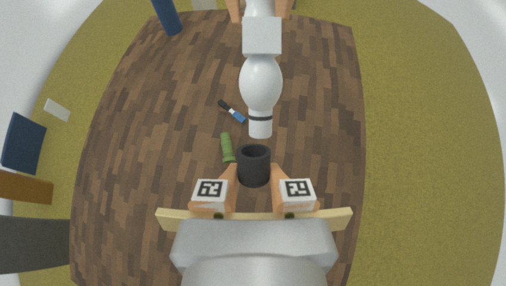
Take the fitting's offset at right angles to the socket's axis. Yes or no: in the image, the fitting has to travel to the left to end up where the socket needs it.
Yes
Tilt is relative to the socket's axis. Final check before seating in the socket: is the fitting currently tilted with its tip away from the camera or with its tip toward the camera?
It is tilted with its tip 3.1° toward the camera.
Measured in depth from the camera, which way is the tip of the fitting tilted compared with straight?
Toward the camera
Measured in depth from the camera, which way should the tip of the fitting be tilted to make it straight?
Away from the camera
